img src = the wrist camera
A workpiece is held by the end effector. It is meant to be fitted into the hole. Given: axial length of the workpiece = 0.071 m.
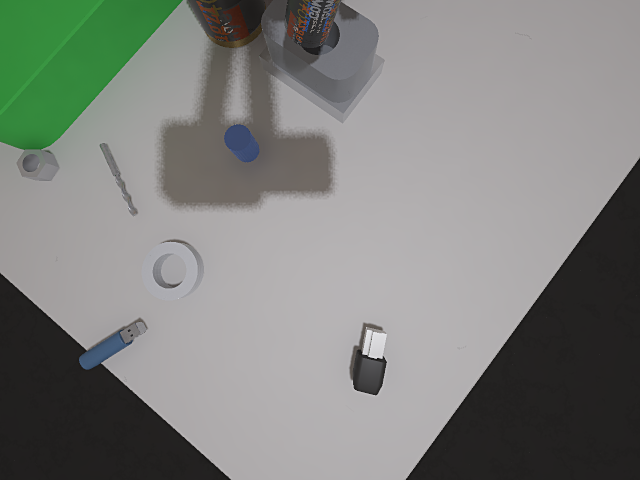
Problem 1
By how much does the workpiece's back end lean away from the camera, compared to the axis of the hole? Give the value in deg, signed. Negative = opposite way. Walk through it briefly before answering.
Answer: Tip at (306, 26)
10 mm back along its center line: (311, 8)
If it were straight, that would be at (304, 7)
The difference has a component of 1.1 px toward the camera
At about 2.17 px/mm, that's 1.1 / 2.17 = 0.5 mm
Its back end leans asin(0.5 / 10) = 3° that way, so its tip points away from the camera
Answer: -3
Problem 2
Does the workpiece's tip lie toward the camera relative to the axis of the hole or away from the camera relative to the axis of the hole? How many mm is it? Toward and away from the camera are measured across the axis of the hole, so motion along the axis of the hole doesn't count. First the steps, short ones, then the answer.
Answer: Tip at (306, 26), hole at (319, 35)
Gap along the axis ≈ 27.5 mm
Pushed straight in, it lands at (311, 66)
Its miss has a component of 29.5 px toward the camera
Scale that way ≈ 1.69 px/mm
Offset = 29.5 / 1.69 = 17.5 mm
Answer: Toward, 17.5 mm
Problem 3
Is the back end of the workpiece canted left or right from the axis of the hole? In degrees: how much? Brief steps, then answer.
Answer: Tip at (306, 26)
10 mm back along its center line: (311, 8)
If it were straight, that would be at (304, 7)
The difference has a component of 6.6 px right
At about 2.35 px/mm, that's 6.6 / 2.35 = 2.8 mm
Its back end leans asin(2.8 / 10) = 16° that way, so its tip points left
Answer: Right, 16°
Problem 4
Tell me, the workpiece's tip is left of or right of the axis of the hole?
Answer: Left
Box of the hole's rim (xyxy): [298, 16, 339, 55]
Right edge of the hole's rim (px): (339, 32)
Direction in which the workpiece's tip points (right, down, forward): [-0.21, 0.05, 0.98]
